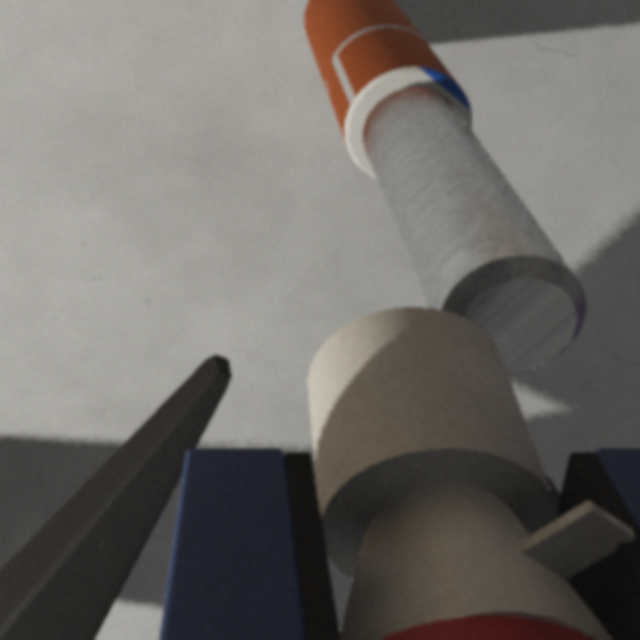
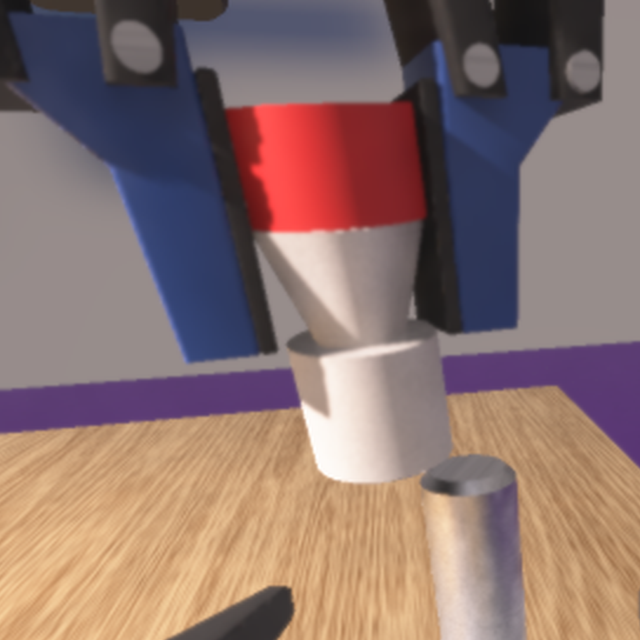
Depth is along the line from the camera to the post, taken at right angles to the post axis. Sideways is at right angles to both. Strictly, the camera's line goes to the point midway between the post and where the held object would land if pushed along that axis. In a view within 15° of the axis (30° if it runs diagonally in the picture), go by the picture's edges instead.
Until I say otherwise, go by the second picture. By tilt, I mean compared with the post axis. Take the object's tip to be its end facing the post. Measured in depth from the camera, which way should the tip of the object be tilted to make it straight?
Toward the camera
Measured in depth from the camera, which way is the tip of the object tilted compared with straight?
Away from the camera
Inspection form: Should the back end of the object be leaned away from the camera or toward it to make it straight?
The back end should be leaned 5° away from the camera.
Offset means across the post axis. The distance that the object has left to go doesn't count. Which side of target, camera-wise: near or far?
Near.
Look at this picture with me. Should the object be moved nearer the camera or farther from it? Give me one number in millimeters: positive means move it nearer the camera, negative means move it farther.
-6.3 mm
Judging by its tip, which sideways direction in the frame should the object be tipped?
Left
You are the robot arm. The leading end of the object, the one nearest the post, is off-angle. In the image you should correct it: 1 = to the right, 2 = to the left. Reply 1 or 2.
2
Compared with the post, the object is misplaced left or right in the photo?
Left
